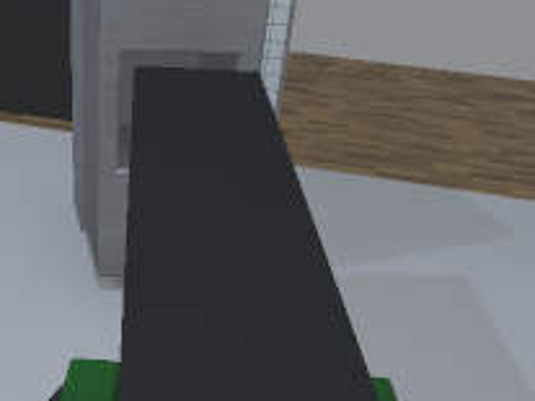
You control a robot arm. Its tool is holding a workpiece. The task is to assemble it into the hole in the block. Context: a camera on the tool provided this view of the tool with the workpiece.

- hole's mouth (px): (177, 114)
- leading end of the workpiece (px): (192, 127)
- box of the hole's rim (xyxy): [118, 52, 240, 170]
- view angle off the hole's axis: 22 degrees
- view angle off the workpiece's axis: 24 degrees
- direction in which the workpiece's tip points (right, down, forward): [-0.03, -0.62, 0.78]
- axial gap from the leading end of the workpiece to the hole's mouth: 18 mm
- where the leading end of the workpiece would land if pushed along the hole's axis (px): (180, 111)
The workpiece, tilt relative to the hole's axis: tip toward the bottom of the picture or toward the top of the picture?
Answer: up
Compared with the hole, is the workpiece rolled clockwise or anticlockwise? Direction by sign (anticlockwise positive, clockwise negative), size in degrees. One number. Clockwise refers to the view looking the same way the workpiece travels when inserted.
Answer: 1
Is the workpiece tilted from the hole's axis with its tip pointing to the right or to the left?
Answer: right
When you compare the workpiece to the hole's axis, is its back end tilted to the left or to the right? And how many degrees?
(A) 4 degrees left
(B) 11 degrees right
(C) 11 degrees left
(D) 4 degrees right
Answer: C
